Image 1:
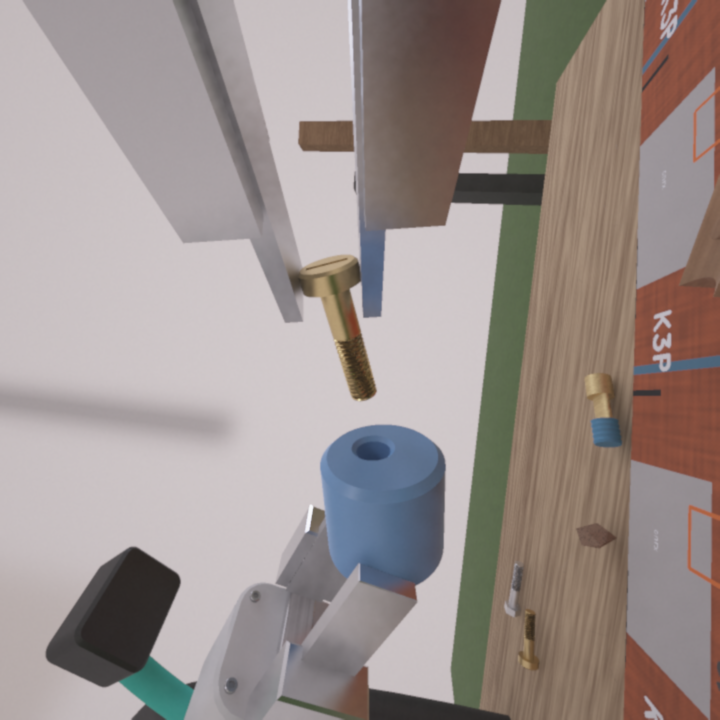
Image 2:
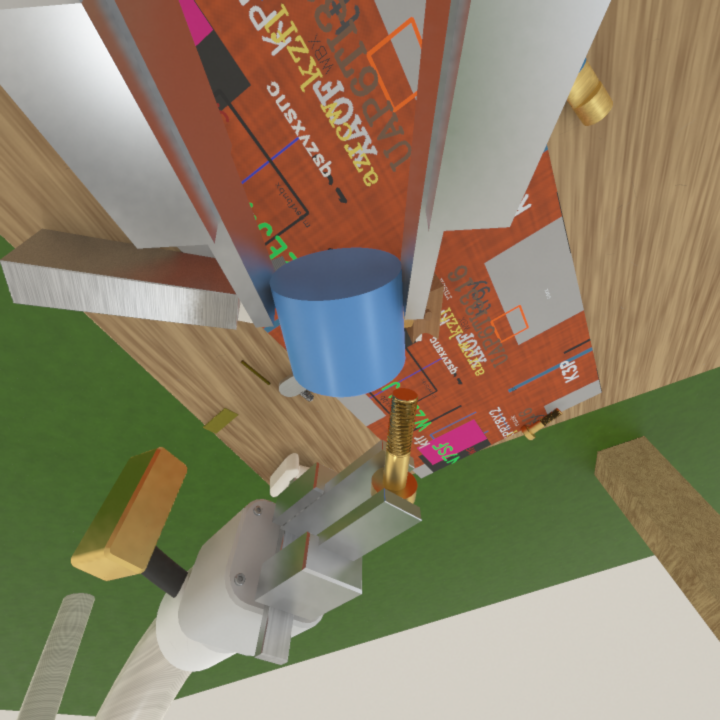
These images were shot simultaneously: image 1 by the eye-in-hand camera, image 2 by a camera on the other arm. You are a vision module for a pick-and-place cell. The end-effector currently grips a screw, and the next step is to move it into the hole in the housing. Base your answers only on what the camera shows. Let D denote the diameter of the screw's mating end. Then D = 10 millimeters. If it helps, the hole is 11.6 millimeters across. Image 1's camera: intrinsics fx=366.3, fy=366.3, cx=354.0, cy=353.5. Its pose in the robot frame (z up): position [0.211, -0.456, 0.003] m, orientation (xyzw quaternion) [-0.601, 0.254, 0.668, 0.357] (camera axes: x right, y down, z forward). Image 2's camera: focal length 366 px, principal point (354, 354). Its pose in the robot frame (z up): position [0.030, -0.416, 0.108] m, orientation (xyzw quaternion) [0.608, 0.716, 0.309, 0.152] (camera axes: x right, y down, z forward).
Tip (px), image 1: (364, 393)
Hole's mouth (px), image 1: (373, 447)
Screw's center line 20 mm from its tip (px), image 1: (350, 346)
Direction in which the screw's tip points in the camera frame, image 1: [0.24, 0.85, 0.47]
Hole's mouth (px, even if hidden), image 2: (358, 367)
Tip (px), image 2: (405, 394)
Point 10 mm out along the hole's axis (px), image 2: (361, 389)
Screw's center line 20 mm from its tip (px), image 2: (399, 438)
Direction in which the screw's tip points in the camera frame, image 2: [0.05, -0.91, -0.41]
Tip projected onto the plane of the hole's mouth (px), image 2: (403, 367)
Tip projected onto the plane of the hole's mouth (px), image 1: (365, 423)
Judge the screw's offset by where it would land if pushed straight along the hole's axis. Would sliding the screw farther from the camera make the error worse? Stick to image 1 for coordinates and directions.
Yes
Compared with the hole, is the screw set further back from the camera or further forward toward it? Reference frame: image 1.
Further back
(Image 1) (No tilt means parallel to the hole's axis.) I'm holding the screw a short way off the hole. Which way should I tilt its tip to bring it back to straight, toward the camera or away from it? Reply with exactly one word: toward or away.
toward
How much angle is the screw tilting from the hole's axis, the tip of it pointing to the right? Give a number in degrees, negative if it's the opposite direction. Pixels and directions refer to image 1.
10
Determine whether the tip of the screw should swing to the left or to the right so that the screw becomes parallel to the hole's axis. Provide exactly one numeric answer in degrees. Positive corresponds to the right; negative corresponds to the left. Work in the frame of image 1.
-10
